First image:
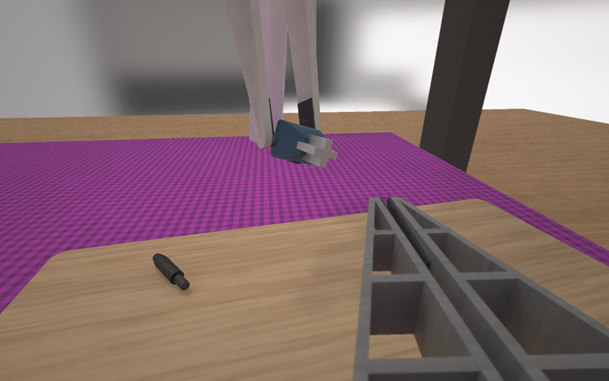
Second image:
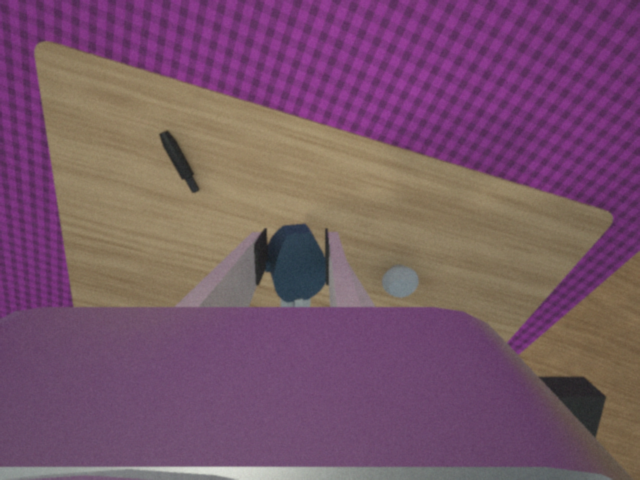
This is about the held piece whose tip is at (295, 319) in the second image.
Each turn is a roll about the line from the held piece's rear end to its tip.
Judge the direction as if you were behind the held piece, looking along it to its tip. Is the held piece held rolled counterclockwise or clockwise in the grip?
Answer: Counterclockwise
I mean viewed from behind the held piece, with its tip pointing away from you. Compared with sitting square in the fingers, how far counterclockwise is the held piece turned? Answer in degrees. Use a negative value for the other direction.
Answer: 16
